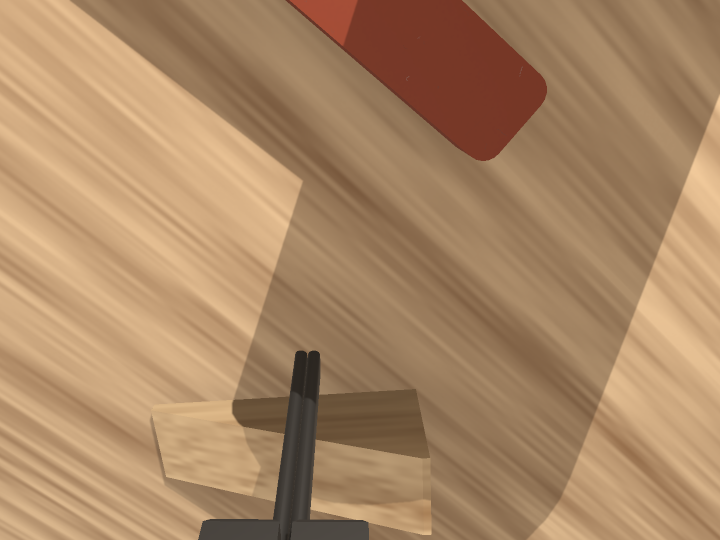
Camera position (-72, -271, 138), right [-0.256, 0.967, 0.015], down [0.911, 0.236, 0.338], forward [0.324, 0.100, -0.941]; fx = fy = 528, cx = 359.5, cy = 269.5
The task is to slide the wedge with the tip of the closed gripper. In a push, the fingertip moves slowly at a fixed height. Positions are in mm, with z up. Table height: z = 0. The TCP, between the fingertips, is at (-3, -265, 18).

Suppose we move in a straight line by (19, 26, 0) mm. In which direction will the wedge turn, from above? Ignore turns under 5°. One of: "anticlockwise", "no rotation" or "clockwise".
clockwise

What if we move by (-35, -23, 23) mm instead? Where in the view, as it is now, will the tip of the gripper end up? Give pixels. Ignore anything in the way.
(224, 241)

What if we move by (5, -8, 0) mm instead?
(272, 371)
